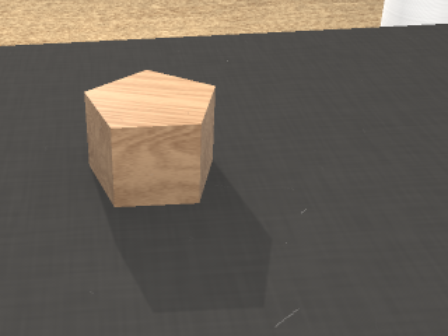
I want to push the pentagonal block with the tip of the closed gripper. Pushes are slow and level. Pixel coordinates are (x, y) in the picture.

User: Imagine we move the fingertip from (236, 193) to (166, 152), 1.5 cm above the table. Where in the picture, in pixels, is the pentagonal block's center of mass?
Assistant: (152, 137)

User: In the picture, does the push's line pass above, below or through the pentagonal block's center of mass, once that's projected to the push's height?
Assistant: Through it

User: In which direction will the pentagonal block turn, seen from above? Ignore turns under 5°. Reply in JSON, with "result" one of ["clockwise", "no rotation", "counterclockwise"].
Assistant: {"result": "no rotation"}
